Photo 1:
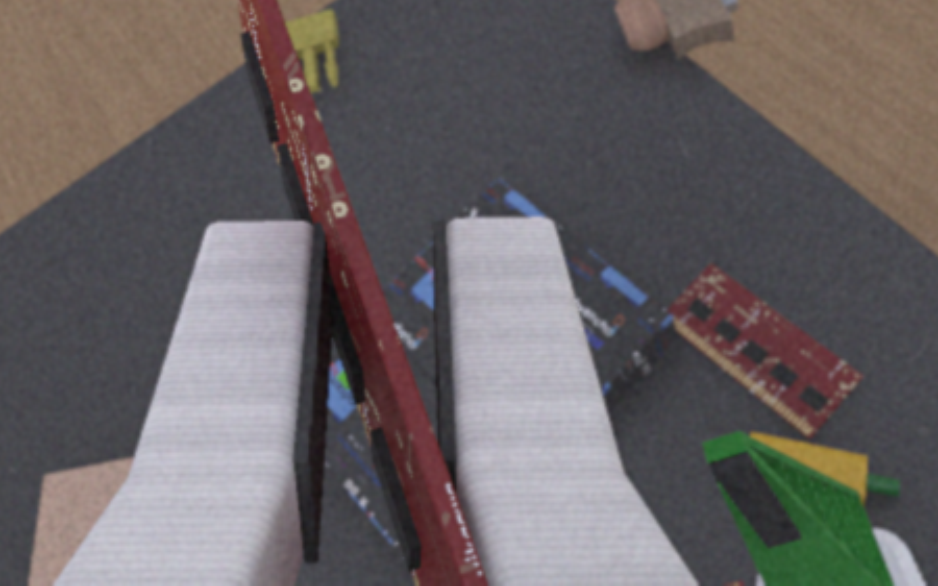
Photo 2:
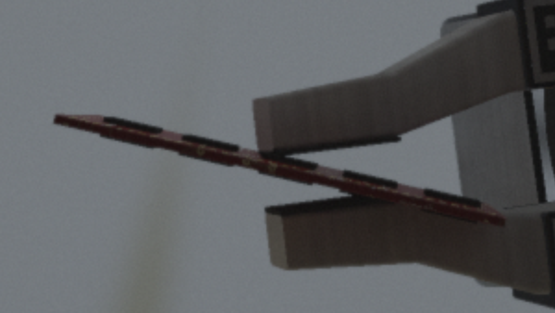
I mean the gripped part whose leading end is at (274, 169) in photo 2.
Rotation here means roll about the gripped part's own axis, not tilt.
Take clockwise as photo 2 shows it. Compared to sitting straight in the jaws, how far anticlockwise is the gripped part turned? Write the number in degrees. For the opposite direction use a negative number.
-19
